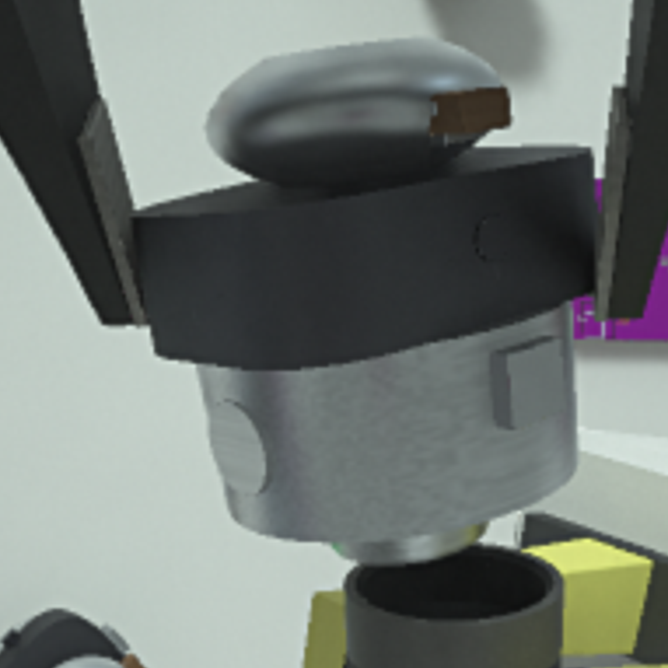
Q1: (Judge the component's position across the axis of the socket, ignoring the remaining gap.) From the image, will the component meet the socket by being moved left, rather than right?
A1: No
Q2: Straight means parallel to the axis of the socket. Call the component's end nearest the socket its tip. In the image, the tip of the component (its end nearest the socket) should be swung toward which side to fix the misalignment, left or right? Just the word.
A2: left
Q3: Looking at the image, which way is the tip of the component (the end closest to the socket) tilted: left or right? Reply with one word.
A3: right
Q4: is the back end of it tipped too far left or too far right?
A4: left
